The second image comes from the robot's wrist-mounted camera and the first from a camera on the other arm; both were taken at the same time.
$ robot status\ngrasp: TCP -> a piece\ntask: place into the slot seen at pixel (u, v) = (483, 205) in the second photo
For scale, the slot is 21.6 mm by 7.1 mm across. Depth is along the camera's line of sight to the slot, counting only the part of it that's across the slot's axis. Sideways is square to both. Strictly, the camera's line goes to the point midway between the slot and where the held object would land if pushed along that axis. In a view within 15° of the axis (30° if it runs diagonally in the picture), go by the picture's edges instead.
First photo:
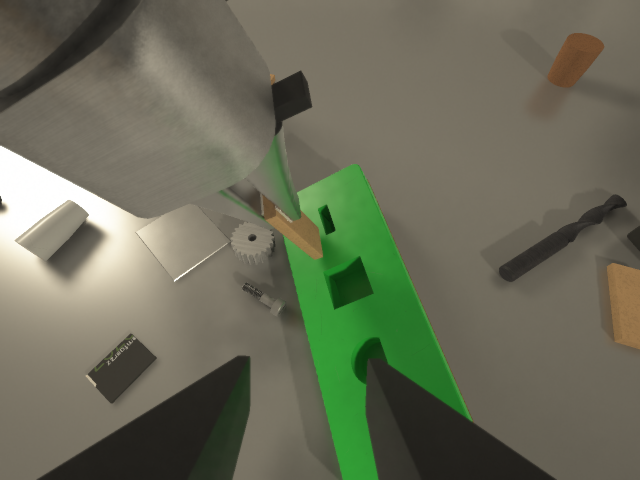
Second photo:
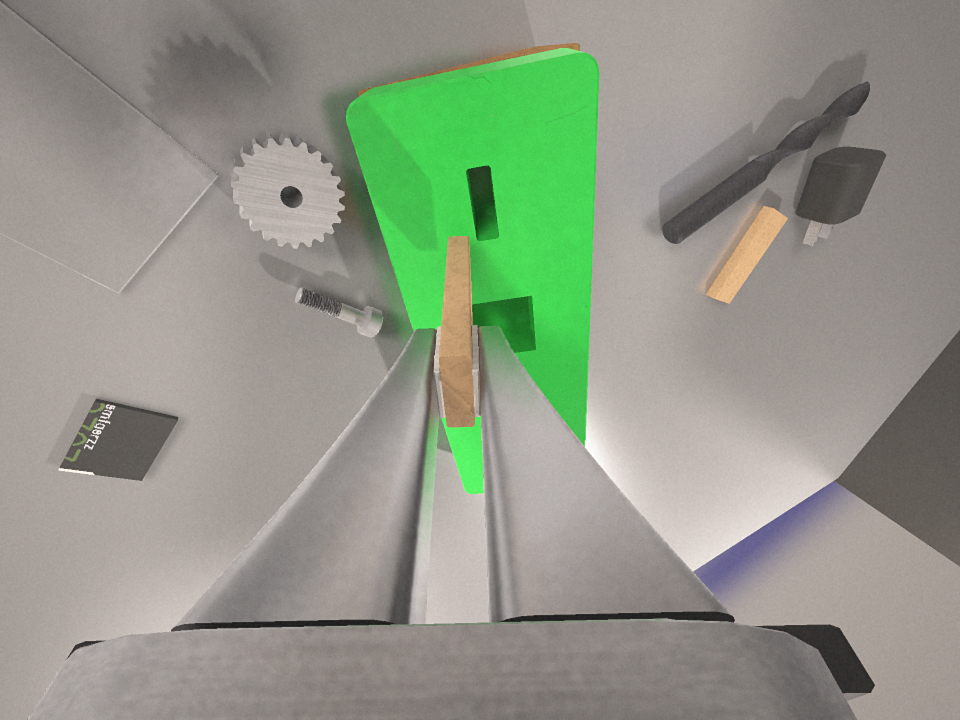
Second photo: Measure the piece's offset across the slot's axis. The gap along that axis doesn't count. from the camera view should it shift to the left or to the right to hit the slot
to the right

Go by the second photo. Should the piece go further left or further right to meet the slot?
right

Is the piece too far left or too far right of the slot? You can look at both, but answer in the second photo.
left

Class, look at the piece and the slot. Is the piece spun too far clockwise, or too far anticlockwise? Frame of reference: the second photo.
clockwise

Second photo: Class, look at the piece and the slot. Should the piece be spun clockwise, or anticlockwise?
anticlockwise

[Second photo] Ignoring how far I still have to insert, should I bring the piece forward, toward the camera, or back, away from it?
I should bring it forward.

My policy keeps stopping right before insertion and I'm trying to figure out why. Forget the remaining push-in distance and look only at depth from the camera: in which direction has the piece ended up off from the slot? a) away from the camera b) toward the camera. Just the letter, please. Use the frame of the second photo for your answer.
a
